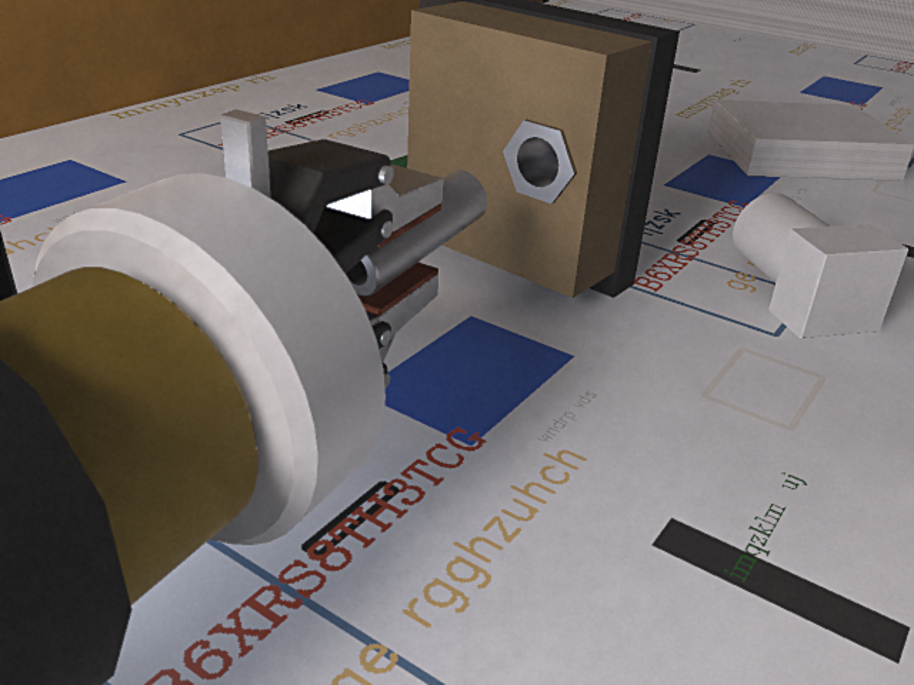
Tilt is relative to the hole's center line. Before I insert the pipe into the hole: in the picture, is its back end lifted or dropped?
Dropped
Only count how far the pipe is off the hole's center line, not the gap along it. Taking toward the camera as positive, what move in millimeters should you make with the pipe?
1.0 mm
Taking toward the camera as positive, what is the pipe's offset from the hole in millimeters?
-1.0 mm
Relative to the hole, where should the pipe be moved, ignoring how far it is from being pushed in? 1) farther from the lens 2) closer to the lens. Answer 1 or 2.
2
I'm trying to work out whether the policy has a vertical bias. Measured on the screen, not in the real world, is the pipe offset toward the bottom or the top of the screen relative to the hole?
Bottom
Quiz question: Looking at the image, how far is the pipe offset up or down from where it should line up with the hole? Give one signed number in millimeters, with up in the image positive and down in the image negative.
-0.9 mm
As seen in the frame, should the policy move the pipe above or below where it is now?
Above
